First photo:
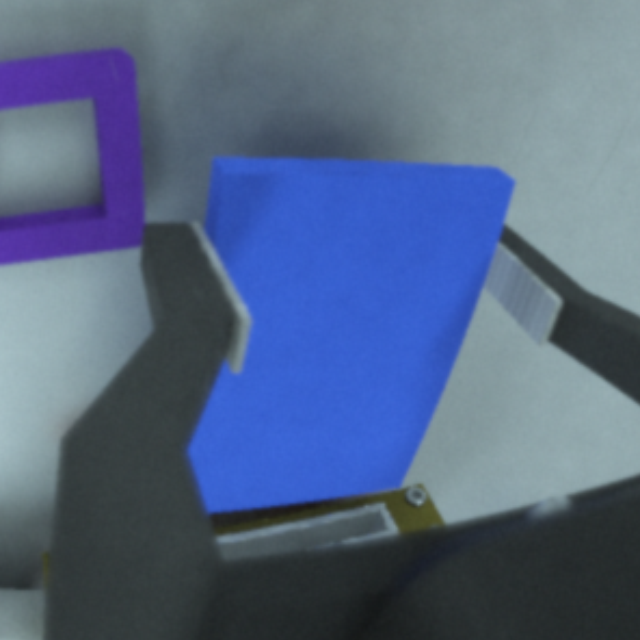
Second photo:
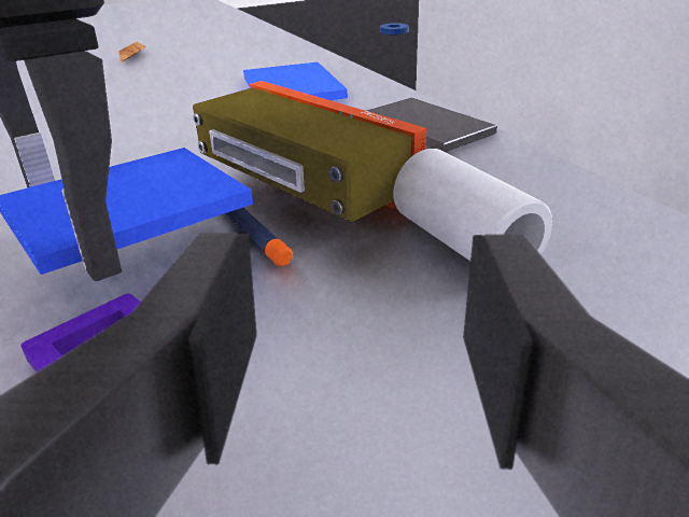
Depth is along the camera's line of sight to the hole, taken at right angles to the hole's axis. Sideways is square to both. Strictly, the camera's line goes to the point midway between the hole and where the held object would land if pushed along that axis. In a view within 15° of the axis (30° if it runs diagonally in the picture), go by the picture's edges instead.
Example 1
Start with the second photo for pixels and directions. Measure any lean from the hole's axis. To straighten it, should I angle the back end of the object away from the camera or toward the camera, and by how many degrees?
Toward the camera, 5 degrees
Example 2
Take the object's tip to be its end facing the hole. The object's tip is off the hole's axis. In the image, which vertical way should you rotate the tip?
Up
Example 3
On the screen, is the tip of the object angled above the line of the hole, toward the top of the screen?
No
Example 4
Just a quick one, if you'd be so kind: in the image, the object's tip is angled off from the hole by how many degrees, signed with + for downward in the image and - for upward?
+4°
